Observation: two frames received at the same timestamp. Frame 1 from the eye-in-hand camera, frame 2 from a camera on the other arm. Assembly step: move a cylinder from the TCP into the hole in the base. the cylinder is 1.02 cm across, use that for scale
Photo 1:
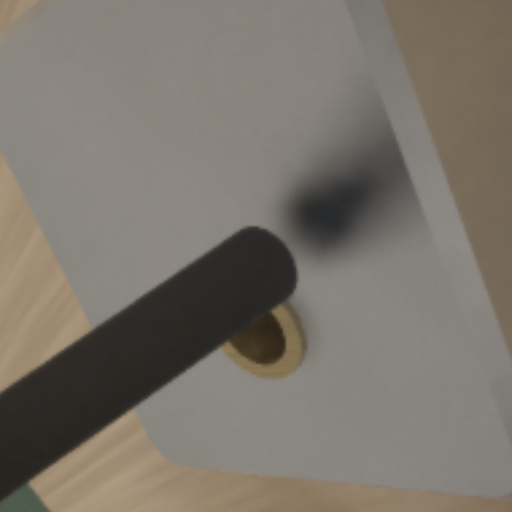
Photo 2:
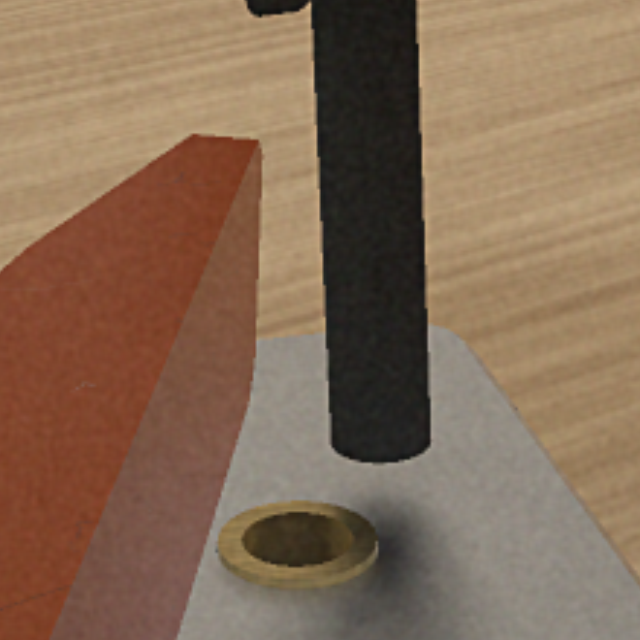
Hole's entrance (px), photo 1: (252, 331)
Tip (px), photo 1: (262, 265)
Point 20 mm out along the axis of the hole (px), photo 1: (145, 413)
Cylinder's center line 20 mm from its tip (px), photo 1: (137, 351)
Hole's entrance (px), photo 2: (297, 538)
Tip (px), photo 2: (381, 441)
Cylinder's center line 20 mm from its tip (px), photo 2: (373, 256)
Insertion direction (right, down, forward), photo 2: [0.04, 0.96, 0.29]
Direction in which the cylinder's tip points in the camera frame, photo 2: [0.06, 0.96, 0.26]
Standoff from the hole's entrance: 4 mm
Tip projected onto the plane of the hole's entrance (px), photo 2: (381, 476)
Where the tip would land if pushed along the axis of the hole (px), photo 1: (284, 248)
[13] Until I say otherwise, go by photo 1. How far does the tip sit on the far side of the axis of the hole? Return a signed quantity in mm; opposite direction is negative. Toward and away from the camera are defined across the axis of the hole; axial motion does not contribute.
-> -14
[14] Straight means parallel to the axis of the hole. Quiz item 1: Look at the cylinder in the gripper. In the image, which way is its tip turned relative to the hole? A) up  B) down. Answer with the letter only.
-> B
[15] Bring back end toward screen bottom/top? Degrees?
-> Toward screen bottom, 2°
